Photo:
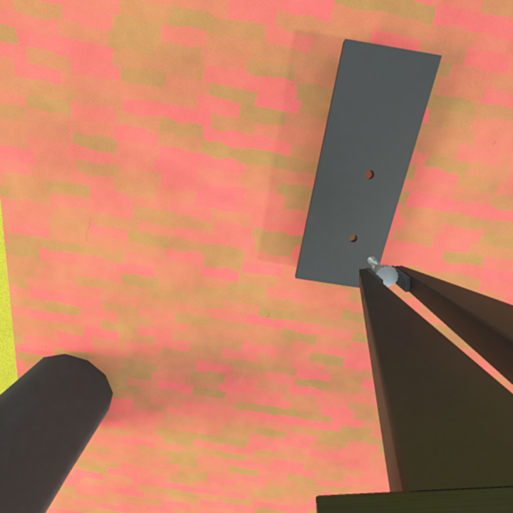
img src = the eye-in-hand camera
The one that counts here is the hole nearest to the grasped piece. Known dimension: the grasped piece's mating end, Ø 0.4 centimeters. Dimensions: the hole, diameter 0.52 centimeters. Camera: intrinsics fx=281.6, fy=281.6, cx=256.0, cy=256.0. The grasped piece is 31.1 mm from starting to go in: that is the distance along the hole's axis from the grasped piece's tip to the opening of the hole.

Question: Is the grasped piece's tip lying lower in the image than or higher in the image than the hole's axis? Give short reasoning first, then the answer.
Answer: Tip at (371,259), hole at (353,238)
Gap along the axis ≈ 31.1 mm
Pushed straight in, it lands at (353,245)
Its miss has a component of 6.7 px toward the bottom of the picture
Scale that way ≈ 1.51 px/mm
Offset = 6.7 / 1.51 = 4.4 mm
Answer: lower
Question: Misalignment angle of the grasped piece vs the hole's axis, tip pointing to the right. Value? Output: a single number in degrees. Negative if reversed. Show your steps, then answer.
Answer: Tip at (371,259)
20 mm back along its center line: (380,270)
If it were straight, that would be at (387,272)
The difference has a component of 6.2 px to the left
At about 2.13 px/mm, that's 6.2 / 2.13 = 2.9 mm
Its rear end leans asin(2.9 / 20) = 8° that way, so its tip points to the right
Answer: 8
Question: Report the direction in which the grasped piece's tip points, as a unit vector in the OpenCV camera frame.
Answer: [0.16, -0.24, 0.96]
